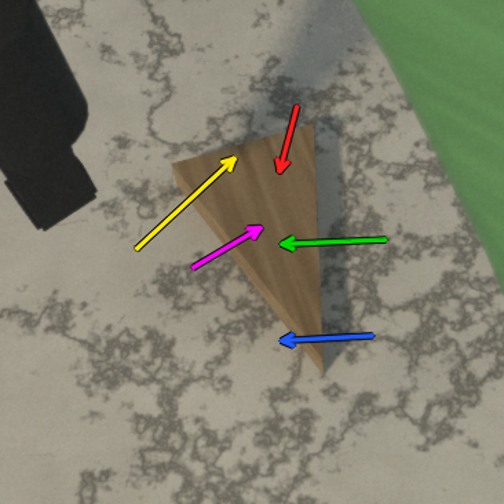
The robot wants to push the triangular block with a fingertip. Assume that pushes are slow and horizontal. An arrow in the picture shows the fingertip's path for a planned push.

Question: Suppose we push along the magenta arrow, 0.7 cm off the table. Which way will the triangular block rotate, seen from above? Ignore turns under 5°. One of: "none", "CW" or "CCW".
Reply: none
